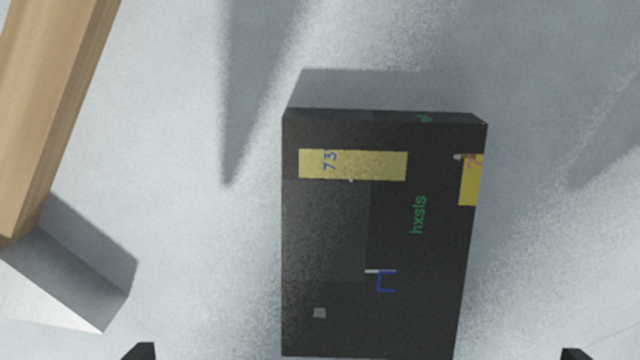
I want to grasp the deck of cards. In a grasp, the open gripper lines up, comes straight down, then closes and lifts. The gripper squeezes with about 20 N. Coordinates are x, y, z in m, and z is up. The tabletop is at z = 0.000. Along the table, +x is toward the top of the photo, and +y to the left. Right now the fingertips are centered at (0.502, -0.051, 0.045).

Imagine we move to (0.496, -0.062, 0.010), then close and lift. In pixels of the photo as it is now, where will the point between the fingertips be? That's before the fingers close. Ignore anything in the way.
(382, 299)

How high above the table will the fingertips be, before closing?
0.010 m

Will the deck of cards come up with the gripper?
Yes.
